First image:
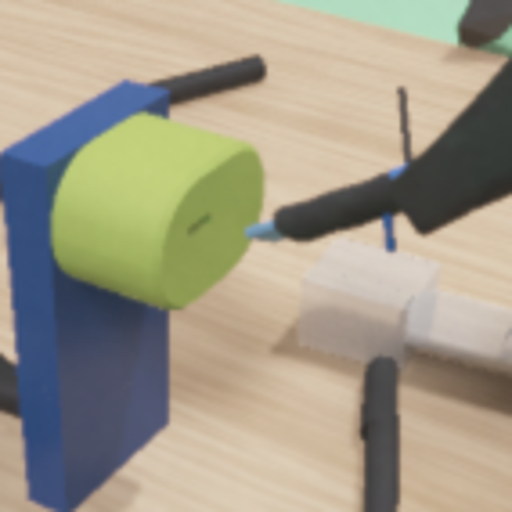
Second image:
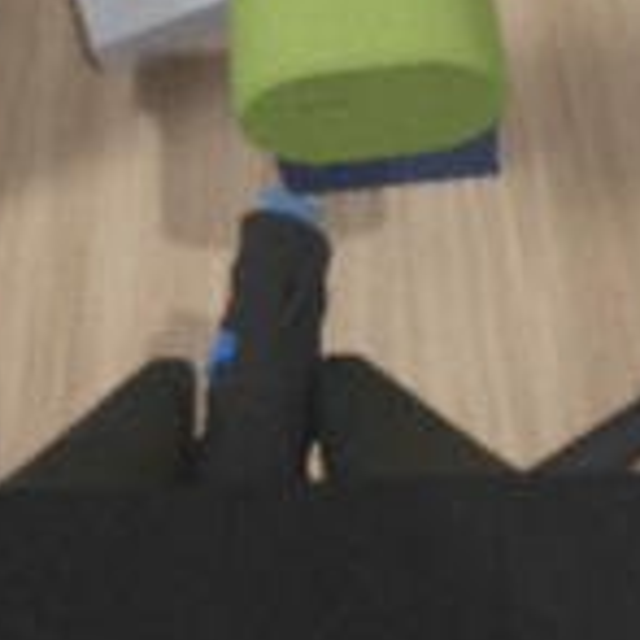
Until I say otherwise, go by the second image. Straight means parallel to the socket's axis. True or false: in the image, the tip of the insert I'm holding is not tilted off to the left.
True
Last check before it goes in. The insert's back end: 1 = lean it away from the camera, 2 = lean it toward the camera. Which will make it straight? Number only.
1
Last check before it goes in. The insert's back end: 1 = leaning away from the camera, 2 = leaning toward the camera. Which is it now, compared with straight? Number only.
2
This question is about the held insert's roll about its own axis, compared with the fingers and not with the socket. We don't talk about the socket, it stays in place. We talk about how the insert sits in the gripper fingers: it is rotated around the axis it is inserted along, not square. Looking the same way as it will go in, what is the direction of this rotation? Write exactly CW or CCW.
CW
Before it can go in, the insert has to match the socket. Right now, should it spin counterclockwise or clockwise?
counterclockwise
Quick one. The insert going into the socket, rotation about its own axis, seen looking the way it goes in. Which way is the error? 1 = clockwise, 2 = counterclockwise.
1
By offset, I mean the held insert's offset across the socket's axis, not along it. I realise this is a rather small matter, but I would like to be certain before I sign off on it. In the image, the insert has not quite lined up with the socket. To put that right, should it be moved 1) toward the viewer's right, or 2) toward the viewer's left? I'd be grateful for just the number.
1
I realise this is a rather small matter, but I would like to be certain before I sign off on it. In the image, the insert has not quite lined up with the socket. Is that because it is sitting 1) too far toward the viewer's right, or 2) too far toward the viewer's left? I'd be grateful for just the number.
2
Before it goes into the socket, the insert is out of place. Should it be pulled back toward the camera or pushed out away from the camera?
Pushed out
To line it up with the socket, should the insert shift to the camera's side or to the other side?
the other side
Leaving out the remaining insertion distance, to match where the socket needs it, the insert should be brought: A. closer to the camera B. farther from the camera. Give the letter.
B
